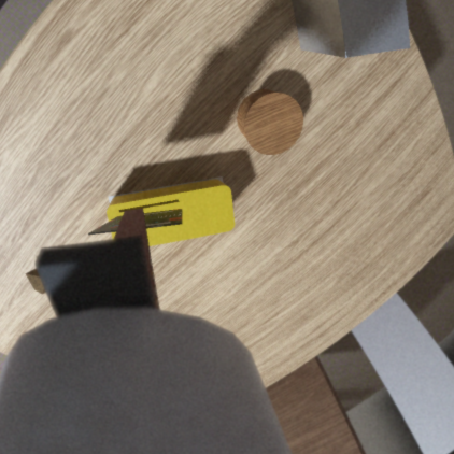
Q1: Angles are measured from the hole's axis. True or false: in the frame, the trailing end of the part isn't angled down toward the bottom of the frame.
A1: True
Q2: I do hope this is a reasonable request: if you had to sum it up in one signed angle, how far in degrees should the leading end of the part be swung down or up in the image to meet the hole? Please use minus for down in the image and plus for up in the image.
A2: +10°
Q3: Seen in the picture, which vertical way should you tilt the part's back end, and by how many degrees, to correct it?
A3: Down, 10°
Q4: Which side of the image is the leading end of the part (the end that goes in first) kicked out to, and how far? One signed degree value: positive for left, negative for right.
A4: -6°
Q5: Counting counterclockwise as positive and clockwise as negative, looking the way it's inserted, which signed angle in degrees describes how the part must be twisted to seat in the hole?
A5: 2°
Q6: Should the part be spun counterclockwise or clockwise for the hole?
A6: Counterclockwise
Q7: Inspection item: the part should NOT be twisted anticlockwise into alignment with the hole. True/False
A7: False
